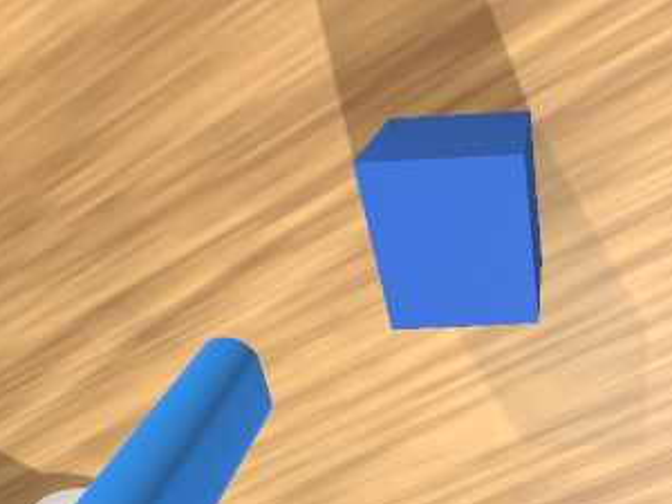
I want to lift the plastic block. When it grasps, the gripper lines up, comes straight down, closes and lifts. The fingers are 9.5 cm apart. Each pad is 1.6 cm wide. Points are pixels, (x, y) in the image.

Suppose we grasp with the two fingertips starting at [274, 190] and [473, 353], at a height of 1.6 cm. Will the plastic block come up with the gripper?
No.
